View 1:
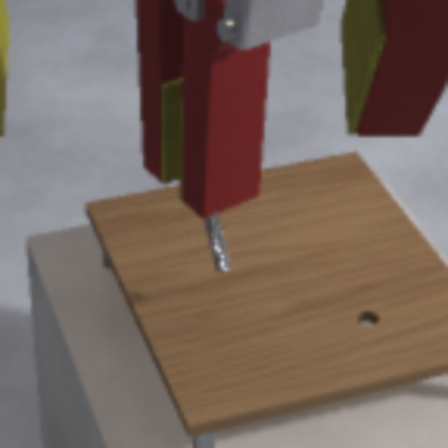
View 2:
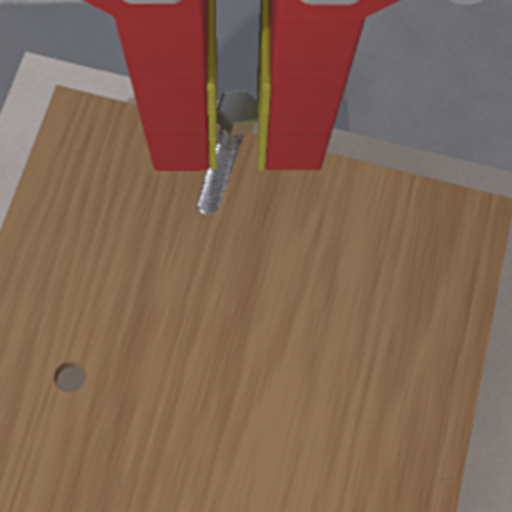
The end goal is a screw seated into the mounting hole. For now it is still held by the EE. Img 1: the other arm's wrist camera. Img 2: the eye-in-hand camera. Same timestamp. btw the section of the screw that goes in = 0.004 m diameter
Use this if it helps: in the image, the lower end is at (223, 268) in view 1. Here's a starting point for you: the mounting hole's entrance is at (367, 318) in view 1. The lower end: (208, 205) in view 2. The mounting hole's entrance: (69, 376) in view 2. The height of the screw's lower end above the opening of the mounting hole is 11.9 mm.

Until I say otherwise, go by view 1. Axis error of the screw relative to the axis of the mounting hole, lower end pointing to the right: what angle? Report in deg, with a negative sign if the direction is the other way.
13

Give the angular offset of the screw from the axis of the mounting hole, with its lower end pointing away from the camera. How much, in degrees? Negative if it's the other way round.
-2

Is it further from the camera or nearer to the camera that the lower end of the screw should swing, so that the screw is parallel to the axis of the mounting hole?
further

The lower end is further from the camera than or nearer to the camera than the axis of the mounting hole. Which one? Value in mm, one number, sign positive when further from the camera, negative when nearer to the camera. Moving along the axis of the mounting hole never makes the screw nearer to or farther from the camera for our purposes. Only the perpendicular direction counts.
1
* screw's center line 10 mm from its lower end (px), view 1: (215, 234)
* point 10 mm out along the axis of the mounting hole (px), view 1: (371, 286)
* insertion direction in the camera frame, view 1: [-0.01, 0.83, 0.55]
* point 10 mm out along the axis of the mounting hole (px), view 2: (62, 361)
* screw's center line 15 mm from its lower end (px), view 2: (222, 158)
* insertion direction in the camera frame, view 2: [-0.03, 0.40, 0.92]
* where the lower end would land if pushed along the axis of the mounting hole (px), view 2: (209, 230)
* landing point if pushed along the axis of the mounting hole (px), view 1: (222, 306)
